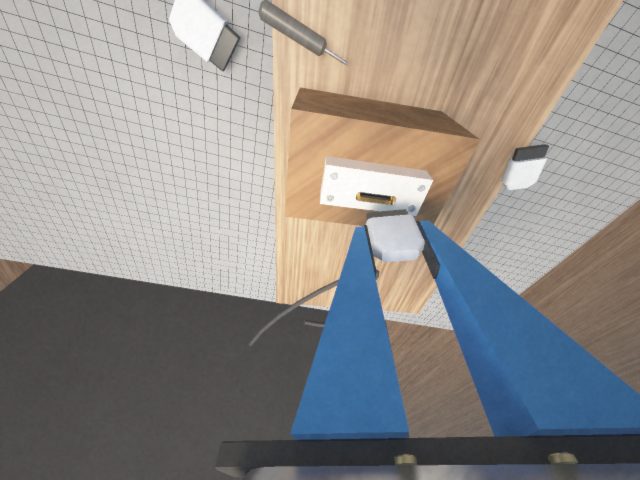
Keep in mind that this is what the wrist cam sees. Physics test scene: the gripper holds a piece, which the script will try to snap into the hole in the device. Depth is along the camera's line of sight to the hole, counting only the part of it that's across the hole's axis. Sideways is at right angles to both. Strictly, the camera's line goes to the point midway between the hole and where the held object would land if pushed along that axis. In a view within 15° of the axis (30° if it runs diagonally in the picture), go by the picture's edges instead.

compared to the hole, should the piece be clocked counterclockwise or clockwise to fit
clockwise

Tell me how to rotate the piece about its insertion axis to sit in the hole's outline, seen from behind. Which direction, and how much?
Clockwise, 15 degrees

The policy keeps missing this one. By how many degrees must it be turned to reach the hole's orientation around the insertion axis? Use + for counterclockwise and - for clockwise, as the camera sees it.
-15°

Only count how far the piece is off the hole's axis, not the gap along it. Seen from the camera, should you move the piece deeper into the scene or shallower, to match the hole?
Shallower

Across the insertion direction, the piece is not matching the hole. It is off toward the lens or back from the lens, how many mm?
Back from the lens, 6.2 mm.

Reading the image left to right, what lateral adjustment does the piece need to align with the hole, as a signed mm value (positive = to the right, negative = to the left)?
-3.2 mm
